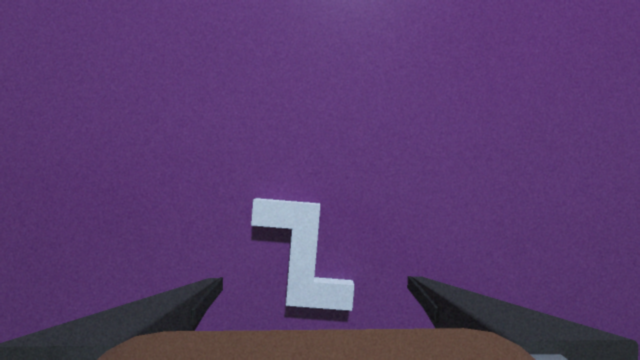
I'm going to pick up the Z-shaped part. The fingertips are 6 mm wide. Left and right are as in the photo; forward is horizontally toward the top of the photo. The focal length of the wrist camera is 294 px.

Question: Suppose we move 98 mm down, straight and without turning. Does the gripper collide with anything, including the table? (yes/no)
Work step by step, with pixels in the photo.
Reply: Path of the gripper's tip: (315, 282) to (315, 238)
Height above the table: 81 mm to -17 mm
After 82 mm, a finger hits the table at (376, 239).
Answer: yes

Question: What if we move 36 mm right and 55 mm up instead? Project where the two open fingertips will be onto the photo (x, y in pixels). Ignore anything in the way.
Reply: (282, 348) and (571, 345)

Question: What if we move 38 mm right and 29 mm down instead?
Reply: (302, 264) and (454, 263)

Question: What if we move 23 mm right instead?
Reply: (269, 283) and (452, 281)
